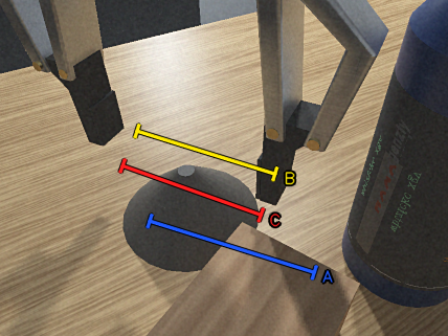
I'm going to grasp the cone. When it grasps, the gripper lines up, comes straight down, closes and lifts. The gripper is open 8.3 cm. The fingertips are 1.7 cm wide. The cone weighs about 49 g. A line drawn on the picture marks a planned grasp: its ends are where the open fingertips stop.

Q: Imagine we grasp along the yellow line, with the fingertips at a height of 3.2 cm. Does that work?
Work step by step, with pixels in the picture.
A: Open fingertips: (137, 131) and (275, 173)
Way in: clear.
Between the pads: nothing. They close 0.4 cm short of it.
Answer: No
